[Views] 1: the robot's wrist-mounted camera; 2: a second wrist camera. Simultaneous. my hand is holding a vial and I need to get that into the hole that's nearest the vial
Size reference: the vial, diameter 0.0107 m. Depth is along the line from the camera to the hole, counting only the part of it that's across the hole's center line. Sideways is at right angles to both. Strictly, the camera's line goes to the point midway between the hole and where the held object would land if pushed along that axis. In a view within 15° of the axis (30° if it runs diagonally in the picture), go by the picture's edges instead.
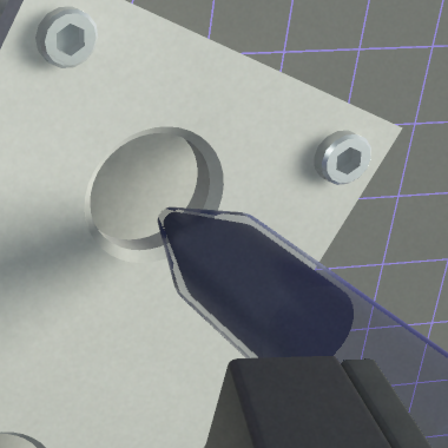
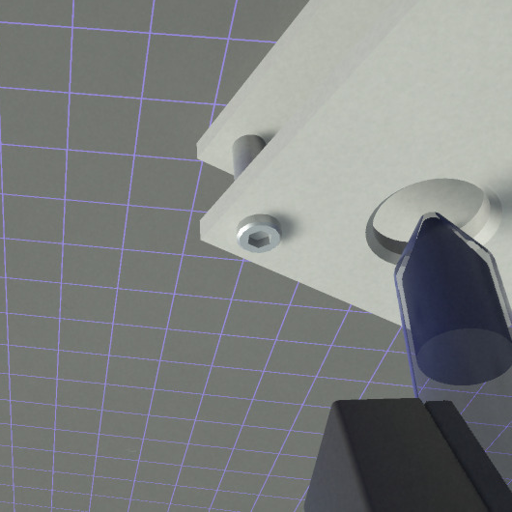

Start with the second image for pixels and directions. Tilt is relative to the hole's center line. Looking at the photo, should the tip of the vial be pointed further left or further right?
It should be pointed further left.
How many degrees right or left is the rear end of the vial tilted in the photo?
3° left.
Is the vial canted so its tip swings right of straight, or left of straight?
Right
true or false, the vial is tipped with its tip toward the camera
false
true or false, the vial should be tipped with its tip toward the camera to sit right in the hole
true
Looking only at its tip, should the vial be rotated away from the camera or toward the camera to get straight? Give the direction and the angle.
Toward the camera, 5°
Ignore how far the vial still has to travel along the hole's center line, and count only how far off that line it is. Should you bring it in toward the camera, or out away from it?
Out away from it
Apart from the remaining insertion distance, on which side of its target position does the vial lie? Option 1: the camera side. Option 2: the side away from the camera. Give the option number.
1
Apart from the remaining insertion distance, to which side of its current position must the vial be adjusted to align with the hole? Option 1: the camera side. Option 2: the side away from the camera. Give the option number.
2
